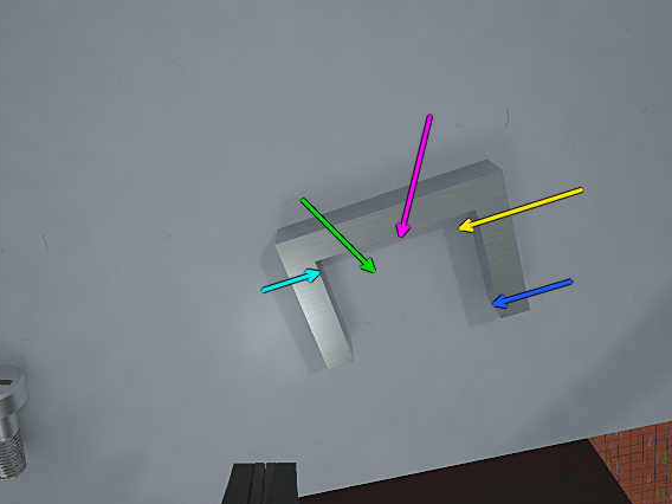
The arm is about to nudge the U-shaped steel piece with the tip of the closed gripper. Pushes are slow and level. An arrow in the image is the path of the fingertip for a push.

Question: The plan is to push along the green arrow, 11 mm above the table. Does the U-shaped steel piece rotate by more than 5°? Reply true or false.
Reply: true
